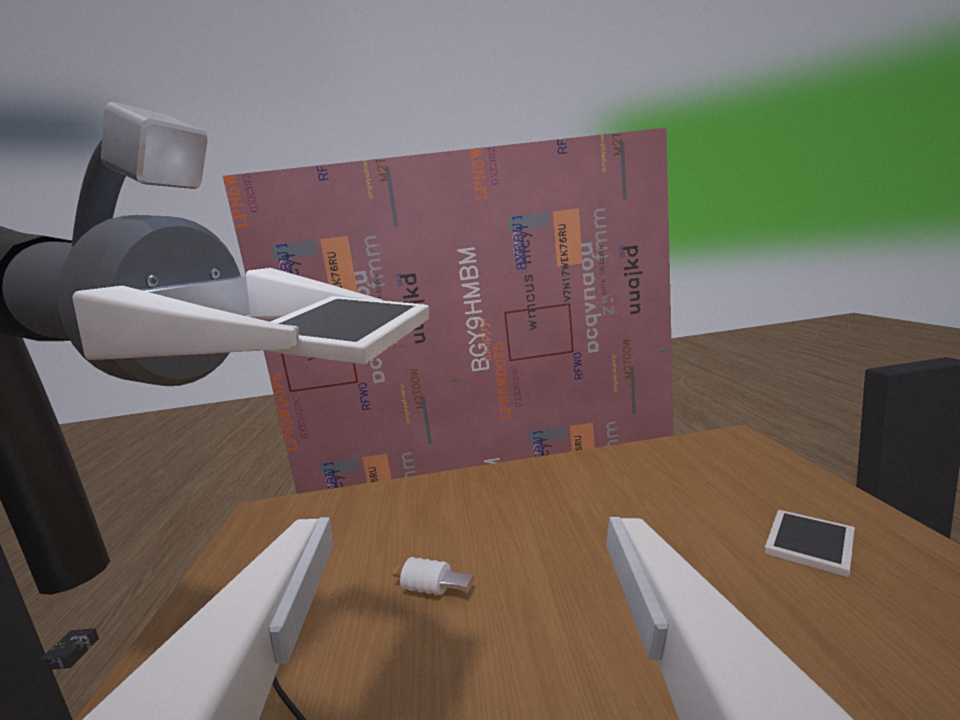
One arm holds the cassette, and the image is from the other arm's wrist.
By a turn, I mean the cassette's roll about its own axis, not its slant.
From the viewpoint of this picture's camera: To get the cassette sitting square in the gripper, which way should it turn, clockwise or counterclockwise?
clockwise
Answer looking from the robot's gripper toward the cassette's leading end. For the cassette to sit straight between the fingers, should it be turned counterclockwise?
yes
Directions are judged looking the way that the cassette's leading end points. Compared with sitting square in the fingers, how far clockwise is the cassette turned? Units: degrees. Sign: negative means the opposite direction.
6
